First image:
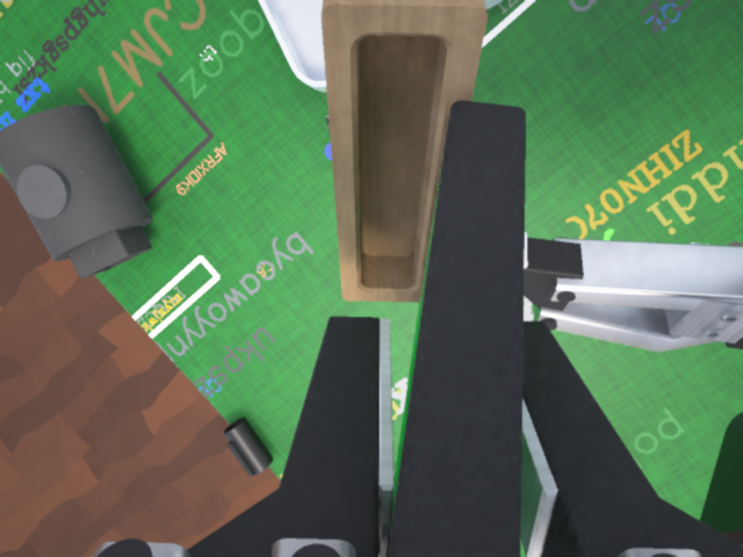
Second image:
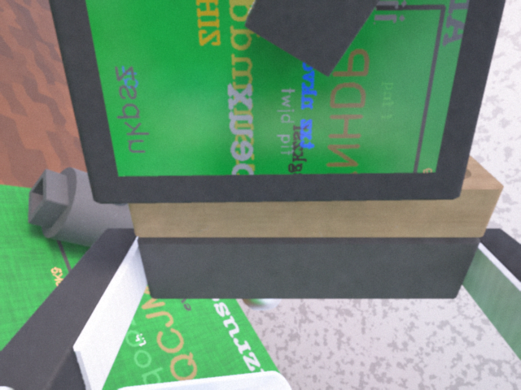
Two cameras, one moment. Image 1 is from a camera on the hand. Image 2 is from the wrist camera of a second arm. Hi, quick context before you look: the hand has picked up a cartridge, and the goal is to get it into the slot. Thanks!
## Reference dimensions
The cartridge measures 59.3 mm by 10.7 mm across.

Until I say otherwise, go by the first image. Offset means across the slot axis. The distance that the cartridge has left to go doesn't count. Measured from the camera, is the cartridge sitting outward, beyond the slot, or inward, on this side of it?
Outward

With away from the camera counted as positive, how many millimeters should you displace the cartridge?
-8.8 mm

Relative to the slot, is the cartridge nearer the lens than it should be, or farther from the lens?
Farther

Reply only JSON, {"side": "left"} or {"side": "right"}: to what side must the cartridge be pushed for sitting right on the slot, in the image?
{"side": "left"}

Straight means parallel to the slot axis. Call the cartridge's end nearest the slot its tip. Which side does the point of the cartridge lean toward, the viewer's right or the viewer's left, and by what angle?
The viewer's right, 8.6°

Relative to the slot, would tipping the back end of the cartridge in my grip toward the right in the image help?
Yes

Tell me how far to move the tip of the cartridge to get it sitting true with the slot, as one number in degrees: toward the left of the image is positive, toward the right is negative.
8.6°
